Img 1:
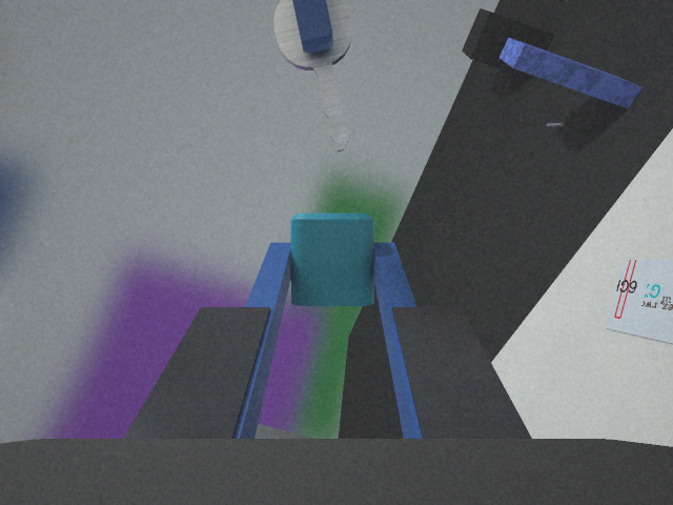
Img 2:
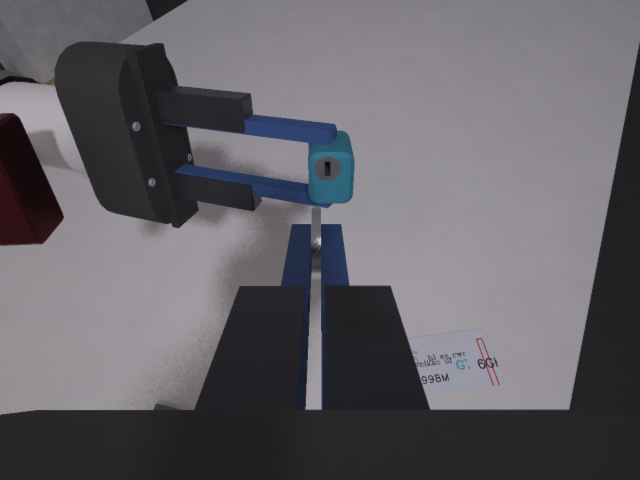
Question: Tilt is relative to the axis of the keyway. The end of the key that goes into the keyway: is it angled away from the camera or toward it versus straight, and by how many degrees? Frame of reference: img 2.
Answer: Away from the camera, 13°
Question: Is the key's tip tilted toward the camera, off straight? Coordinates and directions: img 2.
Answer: No.
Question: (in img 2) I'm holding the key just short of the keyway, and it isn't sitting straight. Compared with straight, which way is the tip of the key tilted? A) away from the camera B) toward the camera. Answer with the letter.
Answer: A
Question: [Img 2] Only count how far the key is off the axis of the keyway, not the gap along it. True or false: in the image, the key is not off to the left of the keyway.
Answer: False
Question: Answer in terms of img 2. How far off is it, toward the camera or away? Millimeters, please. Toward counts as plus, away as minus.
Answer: -9.3 mm
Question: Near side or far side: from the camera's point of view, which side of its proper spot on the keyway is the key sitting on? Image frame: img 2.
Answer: Far side
